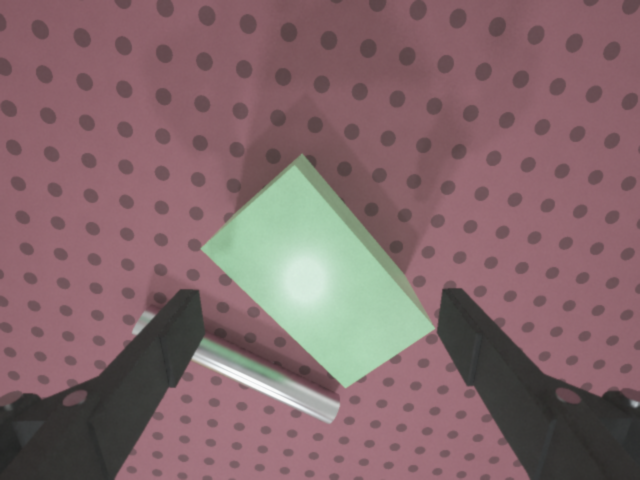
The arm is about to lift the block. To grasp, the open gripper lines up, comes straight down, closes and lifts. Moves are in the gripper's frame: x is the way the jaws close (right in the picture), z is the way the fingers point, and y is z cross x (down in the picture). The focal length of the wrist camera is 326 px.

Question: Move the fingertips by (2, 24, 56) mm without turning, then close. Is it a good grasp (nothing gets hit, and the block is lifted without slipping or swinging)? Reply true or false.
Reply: false

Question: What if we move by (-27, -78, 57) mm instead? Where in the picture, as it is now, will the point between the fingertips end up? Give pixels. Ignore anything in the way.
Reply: (264, 114)

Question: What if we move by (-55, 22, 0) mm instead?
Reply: (193, 357)

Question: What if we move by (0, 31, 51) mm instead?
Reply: (320, 310)

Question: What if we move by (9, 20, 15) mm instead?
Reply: (339, 331)

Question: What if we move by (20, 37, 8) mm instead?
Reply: (363, 369)

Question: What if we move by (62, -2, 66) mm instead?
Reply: (424, 249)

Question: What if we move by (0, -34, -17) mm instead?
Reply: (320, 248)
